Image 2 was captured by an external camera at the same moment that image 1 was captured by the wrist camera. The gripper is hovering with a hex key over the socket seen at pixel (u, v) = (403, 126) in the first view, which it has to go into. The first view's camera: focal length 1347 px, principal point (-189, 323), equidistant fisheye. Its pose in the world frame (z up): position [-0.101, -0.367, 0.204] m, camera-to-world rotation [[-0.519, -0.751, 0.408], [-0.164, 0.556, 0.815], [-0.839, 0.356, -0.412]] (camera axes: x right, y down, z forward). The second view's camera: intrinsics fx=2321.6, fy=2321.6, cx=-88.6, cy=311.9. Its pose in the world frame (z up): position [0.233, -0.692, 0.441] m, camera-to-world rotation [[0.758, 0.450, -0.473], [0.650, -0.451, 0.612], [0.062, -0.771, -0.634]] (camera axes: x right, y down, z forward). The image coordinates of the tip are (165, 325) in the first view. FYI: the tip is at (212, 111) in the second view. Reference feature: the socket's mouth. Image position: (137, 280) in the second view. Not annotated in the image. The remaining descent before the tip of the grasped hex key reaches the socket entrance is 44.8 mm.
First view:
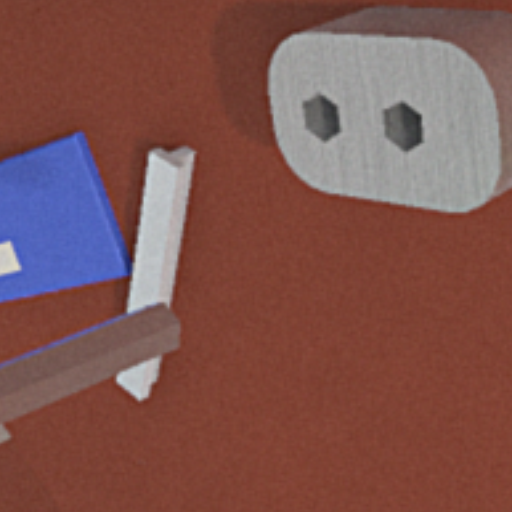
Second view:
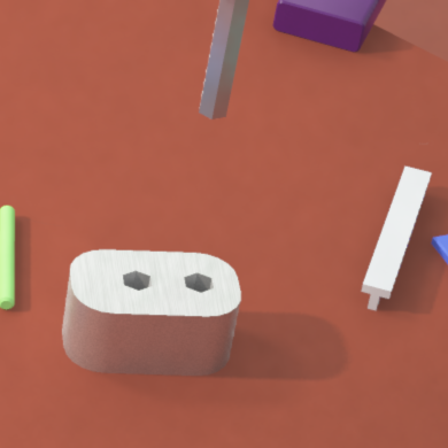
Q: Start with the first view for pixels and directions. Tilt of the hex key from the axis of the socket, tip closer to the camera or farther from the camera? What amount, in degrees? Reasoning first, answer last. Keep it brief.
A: If it were straight, the hex key would be seen about 52° from end-on
It's seen about 50° from end-on
Its rear end leans 52 - 50 = 2° closer to the camera, so its tip points farther from the camera
Answer: farther, 2°

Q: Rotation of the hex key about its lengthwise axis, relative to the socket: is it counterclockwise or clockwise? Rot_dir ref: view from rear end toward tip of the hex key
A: clockwise

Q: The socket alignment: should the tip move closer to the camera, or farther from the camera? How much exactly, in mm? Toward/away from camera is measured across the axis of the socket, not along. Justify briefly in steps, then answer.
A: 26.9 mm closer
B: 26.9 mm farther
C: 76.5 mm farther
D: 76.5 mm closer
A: The first view: tip at (165, 325), socket at (403, 126)
The second view: tip at (212, 111), socket at (137, 280)
Let g be the gap along the axis, d the offset away from the first view's camera, and s the offset downward in the first view
s ≈ 12.0 mm
In the first view it looks 48.8 mm out along the axis: 0.63 g + 0.77 d - 0.03 s = 48.8
In the second view it looks 13.8 mm across the axis (right is positive): 0.79 d - 0.62 s = 13.8
Solving: g = 45.2 mm, d = 26.9 mm
Answer: A
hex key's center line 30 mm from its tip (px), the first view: (24, 384)
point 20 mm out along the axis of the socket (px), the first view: (332, 159)
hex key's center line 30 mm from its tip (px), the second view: (229, 26)
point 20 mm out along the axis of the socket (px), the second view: (145, 226)
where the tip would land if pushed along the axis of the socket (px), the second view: (191, 234)
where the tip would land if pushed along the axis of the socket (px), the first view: (333, 237)

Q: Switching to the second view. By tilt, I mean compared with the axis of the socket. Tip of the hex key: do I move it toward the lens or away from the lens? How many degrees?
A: Toward the lens, 4°

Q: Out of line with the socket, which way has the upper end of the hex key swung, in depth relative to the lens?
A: Toward the lens
